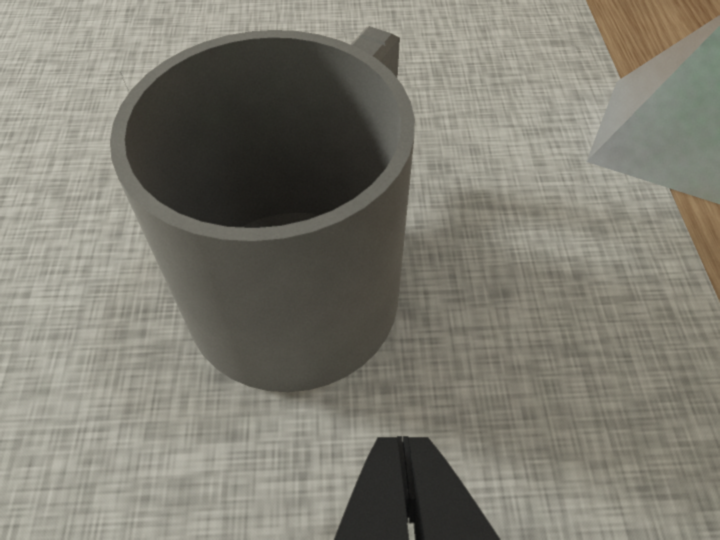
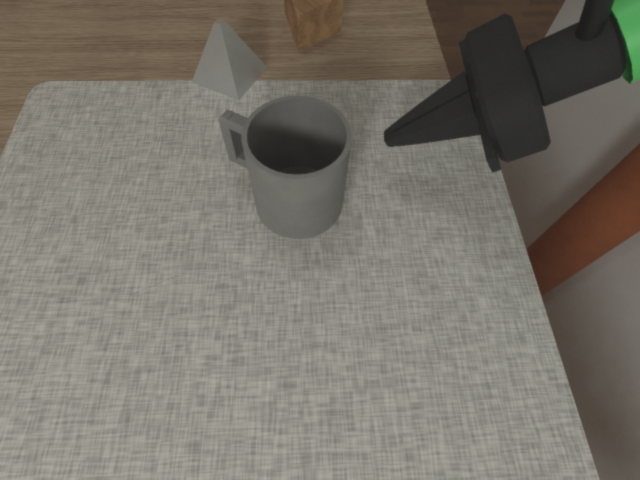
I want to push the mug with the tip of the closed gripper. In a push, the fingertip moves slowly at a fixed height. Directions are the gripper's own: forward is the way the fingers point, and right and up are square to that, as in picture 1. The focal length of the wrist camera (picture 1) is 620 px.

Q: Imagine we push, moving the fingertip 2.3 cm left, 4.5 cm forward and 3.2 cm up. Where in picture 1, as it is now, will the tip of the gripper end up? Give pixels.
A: (315, 258)

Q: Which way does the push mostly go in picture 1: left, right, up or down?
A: up

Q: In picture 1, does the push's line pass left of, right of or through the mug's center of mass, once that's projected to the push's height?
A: Through it

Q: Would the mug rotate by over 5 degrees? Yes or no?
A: No

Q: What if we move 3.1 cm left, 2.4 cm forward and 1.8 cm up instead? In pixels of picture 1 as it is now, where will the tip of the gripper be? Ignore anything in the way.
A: (281, 332)
